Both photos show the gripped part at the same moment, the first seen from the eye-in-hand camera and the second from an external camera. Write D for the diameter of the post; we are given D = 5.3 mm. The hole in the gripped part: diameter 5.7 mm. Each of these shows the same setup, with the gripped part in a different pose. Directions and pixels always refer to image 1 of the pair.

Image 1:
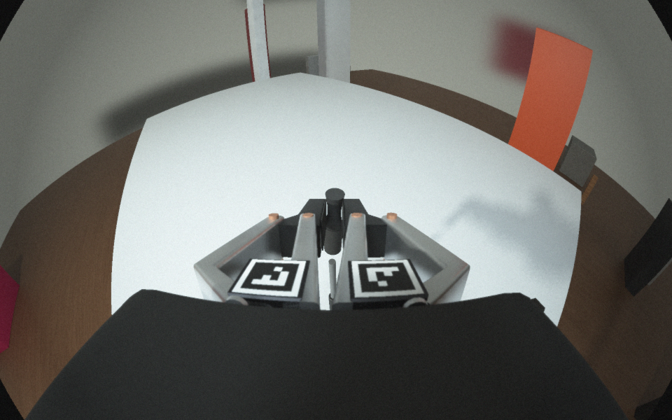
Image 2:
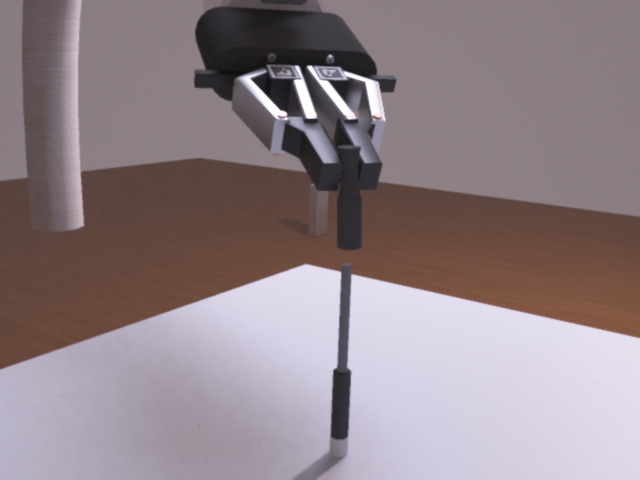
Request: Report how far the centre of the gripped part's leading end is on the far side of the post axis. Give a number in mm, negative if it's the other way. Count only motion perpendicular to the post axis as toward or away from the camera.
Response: 4
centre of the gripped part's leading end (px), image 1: (332, 248)
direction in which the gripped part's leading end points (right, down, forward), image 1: [-0.04, 0.74, 0.68]

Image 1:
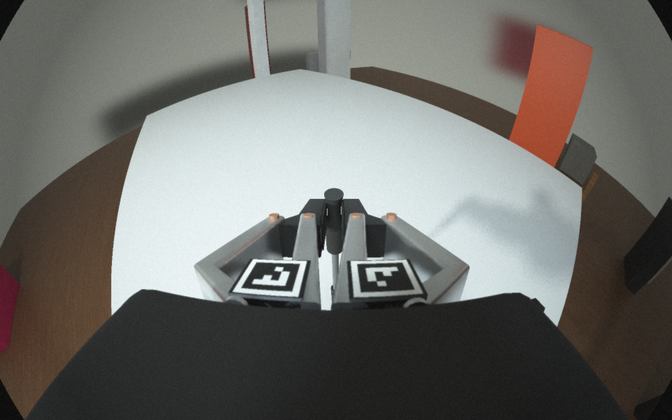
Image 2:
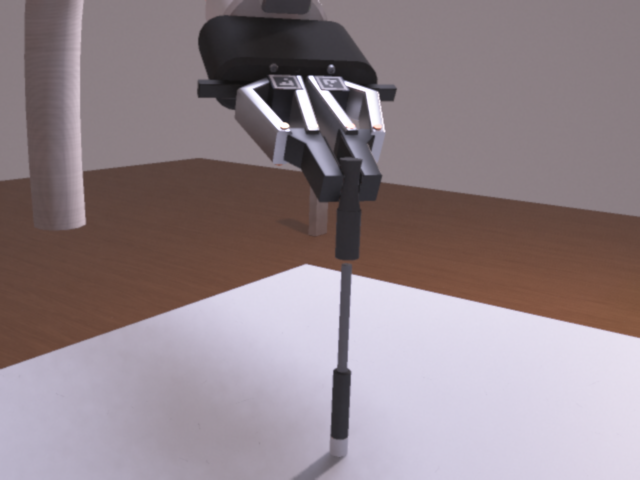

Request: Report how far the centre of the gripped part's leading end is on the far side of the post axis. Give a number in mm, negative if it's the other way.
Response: 0
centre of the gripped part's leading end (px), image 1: (335, 248)
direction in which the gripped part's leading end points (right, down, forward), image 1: [0.01, 0.73, 0.68]

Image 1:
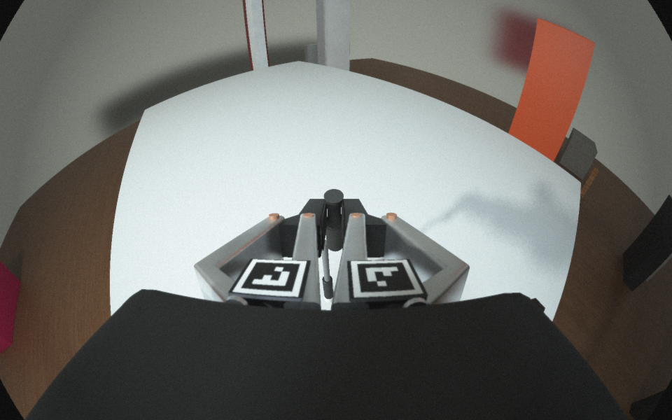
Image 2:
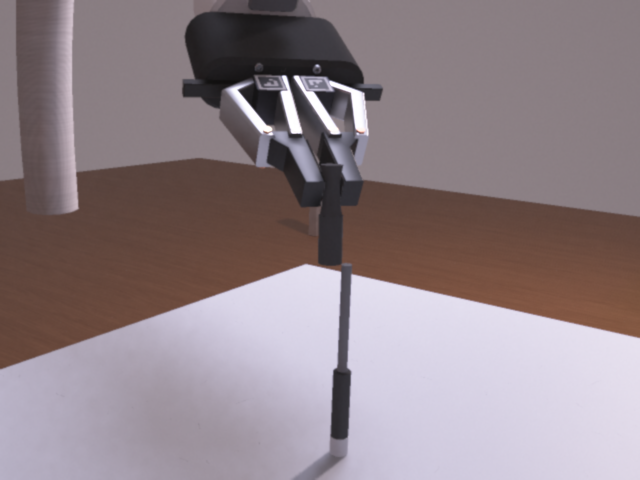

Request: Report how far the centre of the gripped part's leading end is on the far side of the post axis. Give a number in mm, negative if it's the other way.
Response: -3
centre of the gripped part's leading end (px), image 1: (335, 244)
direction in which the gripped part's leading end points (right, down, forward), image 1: [0.01, 0.66, 0.75]
